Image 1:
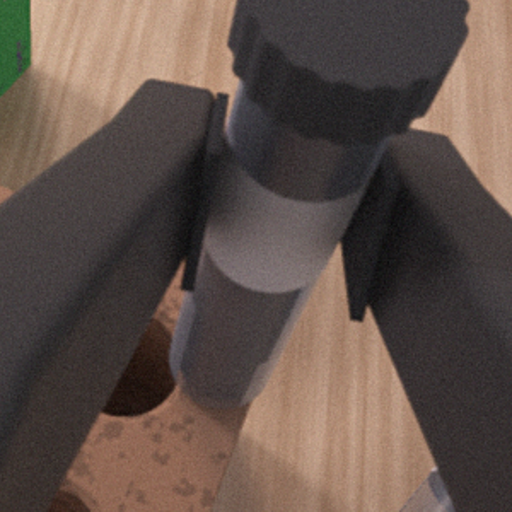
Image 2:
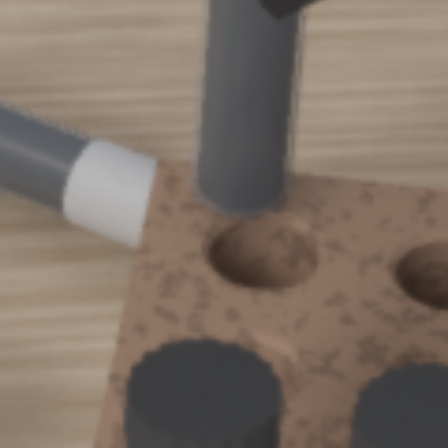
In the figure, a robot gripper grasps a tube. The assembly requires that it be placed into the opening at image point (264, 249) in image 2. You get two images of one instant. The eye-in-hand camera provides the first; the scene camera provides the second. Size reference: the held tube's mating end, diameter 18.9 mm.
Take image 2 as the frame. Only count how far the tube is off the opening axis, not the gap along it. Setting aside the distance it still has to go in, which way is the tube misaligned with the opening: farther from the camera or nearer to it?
Farther

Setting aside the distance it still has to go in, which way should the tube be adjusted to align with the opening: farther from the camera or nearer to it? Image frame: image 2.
Nearer

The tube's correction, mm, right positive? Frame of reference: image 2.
5.2 mm

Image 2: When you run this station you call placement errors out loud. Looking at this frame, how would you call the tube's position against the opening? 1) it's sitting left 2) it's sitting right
1

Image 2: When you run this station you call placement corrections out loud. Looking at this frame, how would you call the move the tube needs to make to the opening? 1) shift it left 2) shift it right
2
